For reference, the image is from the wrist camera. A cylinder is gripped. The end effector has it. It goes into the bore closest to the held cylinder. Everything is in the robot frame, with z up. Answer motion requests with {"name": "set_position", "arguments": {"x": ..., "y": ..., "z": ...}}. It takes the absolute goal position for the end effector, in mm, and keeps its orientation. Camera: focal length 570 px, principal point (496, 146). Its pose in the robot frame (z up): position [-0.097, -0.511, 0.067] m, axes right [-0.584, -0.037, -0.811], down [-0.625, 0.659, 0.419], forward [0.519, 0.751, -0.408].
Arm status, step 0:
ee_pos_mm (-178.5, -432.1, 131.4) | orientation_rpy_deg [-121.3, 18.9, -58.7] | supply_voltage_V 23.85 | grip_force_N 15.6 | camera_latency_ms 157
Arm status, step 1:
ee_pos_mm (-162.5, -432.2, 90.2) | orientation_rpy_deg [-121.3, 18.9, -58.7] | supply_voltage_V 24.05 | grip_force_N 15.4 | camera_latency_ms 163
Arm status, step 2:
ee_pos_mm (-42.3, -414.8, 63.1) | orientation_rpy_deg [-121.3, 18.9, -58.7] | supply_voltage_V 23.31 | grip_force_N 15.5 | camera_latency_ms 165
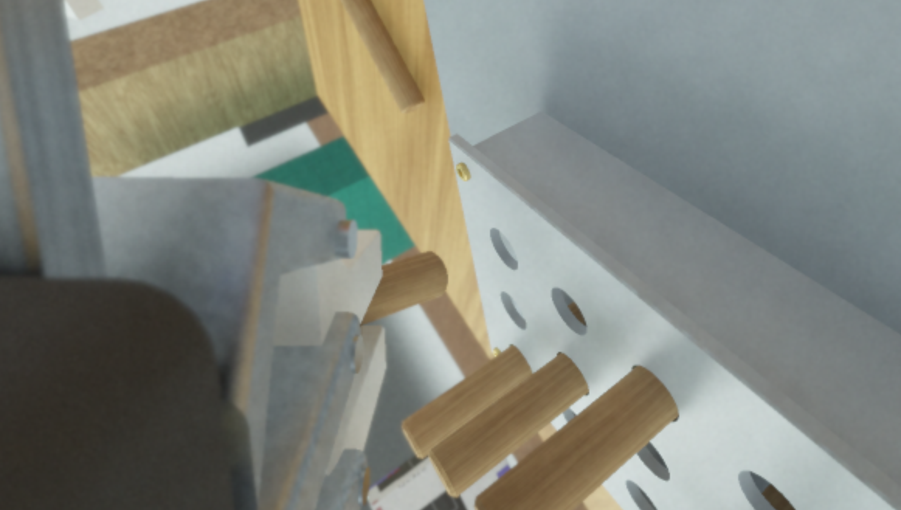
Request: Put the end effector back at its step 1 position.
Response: {"name": "set_position", "arguments": {"x": -162.5, "y": -432.2, "z": 90.2}}
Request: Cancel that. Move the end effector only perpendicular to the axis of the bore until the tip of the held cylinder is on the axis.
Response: {"name": "set_position", "arguments": {"x": -45.1, "y": -413.8, "z": 63.1}}
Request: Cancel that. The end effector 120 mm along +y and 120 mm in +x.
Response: {"name": "set_position", "arguments": {"x": 77.7, "y": -294.8, "z": 63.1}}
